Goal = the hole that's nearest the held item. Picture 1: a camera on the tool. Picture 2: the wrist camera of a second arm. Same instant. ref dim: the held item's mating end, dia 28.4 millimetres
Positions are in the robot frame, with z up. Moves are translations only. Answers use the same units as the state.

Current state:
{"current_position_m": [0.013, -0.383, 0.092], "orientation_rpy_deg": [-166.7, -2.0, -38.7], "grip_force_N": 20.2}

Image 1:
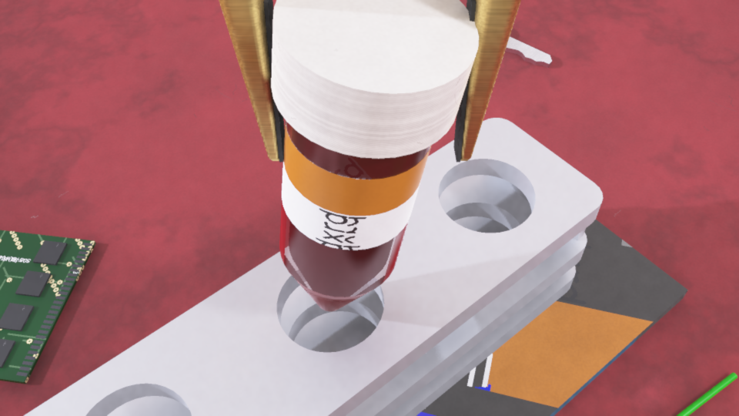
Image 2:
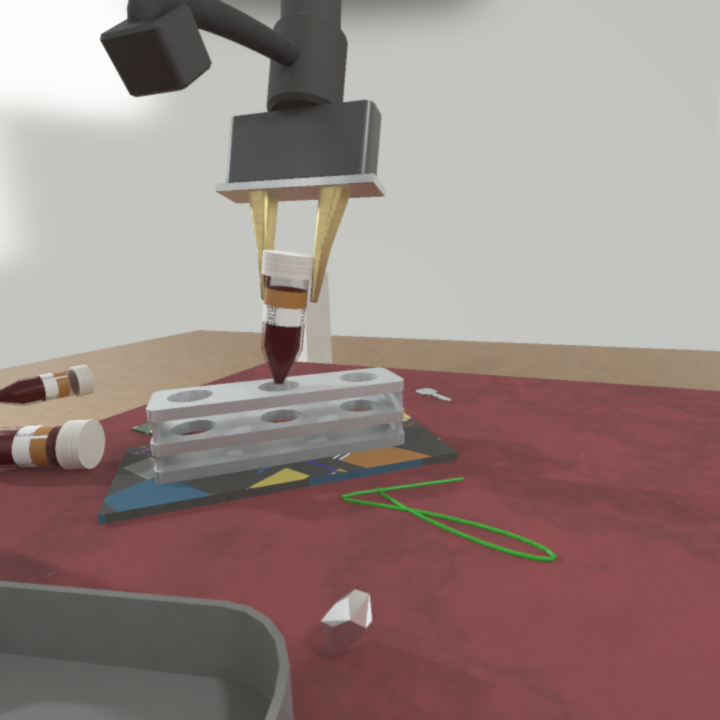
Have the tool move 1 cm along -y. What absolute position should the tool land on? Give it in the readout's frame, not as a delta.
[0.013, -0.393, 0.092]
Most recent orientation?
[-166.7, -2.0, -38.7]
